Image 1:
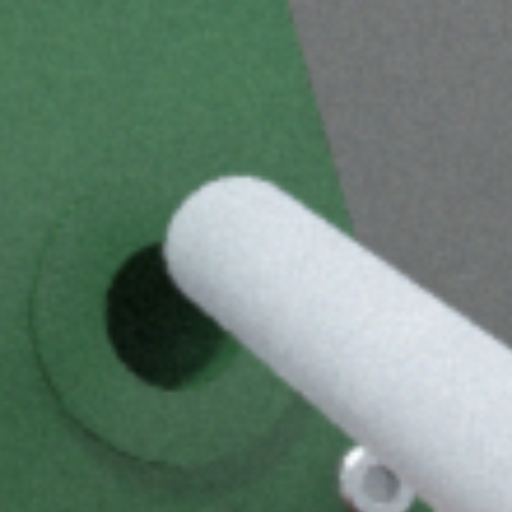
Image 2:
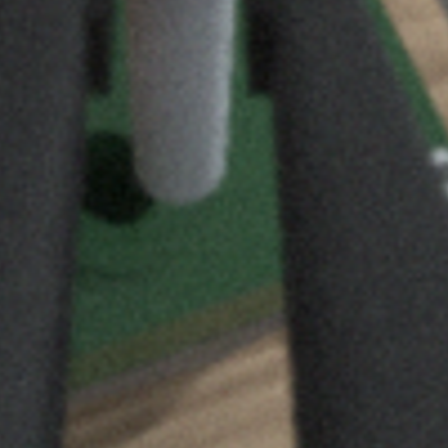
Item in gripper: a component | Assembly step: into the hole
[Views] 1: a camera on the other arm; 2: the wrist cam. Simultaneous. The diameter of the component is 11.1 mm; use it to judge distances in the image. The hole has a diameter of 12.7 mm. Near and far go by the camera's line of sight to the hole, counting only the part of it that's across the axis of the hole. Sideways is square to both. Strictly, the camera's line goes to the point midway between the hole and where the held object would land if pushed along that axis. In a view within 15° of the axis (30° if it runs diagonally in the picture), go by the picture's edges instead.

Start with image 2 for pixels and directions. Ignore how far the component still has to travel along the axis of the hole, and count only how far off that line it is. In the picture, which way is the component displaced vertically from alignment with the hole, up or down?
Down
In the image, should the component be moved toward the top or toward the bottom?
Top
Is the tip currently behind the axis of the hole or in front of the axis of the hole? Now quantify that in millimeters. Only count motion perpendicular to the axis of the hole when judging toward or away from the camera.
3.6 mm behind
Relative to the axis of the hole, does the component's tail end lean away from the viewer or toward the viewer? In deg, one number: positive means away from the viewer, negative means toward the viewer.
-16
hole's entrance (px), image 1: [175, 315]
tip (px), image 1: [232, 242]
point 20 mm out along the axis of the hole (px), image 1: [298, 296]
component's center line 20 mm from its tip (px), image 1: [338, 324]
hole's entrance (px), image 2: [112, 177]
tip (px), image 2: [179, 161]
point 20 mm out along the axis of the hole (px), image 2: [177, 114]
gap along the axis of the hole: 8.1 mm
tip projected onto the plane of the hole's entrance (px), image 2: [153, 185]
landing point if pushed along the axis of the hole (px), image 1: [185, 252]
